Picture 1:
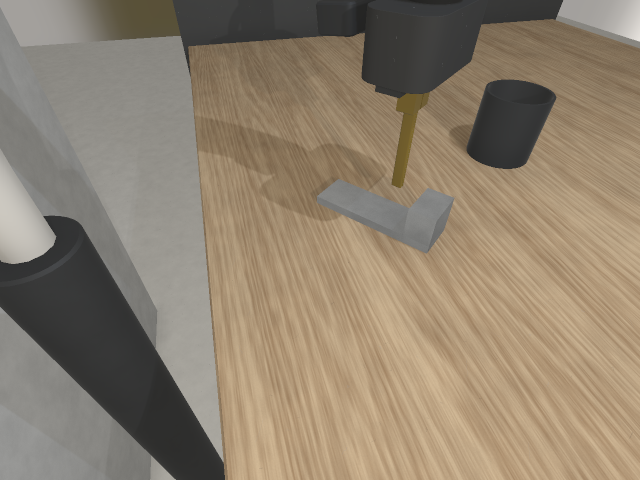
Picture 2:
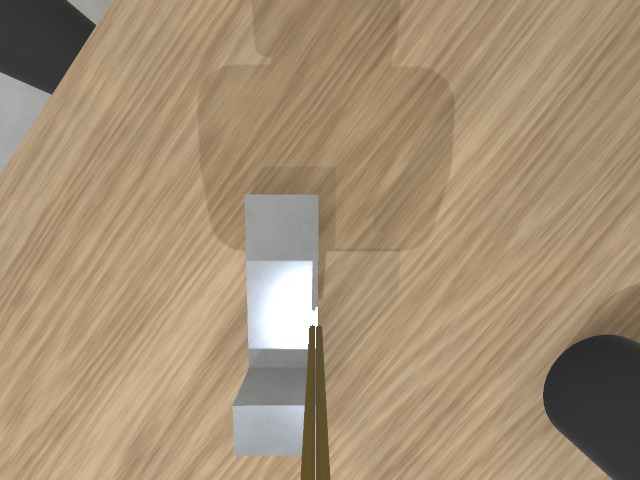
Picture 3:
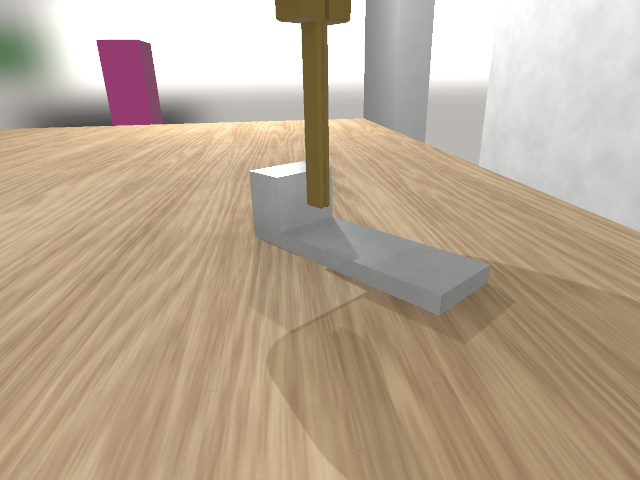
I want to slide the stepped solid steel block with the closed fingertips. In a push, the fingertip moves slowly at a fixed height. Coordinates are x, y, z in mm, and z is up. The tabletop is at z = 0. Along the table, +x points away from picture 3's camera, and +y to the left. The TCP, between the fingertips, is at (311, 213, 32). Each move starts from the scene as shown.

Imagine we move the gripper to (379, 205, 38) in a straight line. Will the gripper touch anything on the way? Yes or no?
Yes

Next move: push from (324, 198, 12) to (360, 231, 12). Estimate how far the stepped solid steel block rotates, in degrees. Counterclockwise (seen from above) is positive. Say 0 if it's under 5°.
0

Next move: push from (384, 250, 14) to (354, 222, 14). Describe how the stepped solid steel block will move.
It slides along with almost no turn.

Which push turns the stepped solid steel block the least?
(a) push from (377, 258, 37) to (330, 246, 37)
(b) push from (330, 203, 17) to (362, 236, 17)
(b)

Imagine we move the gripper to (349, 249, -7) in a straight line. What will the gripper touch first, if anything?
The stepped solid steel block

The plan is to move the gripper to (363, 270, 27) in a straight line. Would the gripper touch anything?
Yes

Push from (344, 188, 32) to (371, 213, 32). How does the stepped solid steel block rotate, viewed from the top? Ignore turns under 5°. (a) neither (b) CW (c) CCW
c
